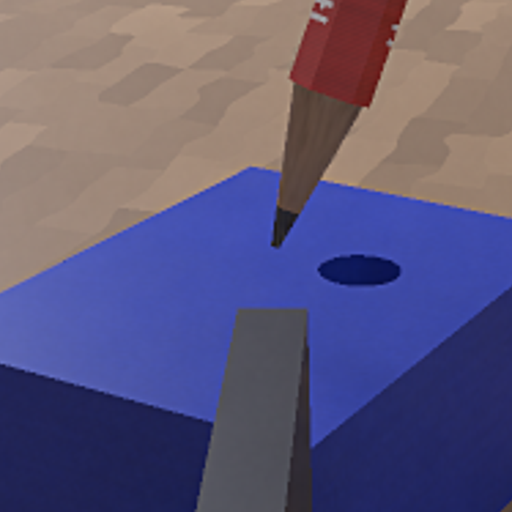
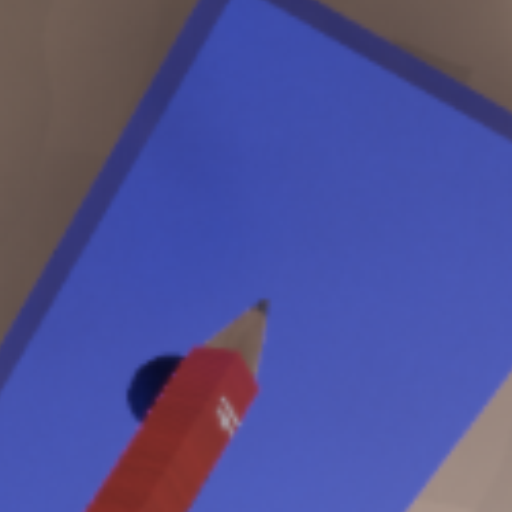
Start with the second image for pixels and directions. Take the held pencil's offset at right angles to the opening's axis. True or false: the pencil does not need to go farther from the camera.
False
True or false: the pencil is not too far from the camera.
True
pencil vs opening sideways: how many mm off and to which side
11 mm, right
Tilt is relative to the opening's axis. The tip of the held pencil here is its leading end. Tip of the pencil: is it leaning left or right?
Right.
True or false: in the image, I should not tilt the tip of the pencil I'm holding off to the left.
False
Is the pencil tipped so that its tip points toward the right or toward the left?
Its tip points toward the right.
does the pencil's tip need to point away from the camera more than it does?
yes
